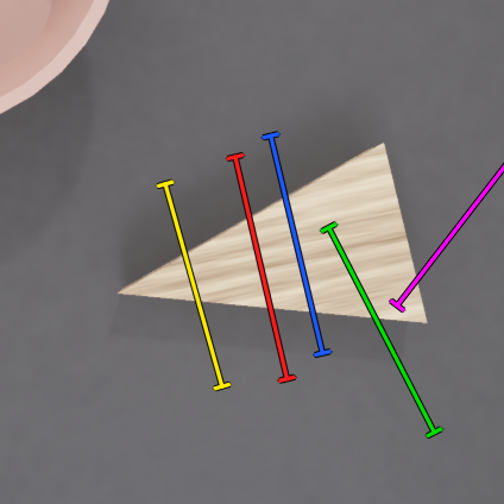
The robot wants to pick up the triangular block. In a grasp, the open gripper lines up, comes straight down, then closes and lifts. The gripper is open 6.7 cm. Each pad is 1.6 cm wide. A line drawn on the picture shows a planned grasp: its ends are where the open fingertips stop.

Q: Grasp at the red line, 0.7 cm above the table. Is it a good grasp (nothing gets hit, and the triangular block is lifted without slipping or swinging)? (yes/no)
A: yes
